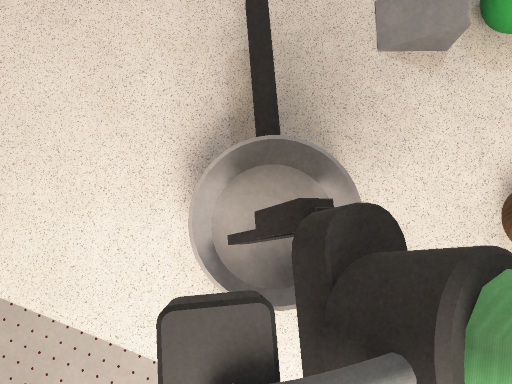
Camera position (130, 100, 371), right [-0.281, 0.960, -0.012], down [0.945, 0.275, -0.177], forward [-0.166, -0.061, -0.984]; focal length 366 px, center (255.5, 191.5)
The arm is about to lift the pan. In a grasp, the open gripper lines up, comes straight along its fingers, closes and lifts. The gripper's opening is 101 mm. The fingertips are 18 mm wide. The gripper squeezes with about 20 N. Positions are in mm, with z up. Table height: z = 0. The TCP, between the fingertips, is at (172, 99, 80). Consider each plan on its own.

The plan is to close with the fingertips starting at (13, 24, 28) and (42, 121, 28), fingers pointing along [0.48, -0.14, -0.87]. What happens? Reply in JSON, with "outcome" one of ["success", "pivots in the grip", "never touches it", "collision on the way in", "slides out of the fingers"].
{"outcome": "collision on the way in"}

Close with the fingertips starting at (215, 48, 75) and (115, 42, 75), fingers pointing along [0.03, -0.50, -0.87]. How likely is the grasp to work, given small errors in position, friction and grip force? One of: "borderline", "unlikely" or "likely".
unlikely
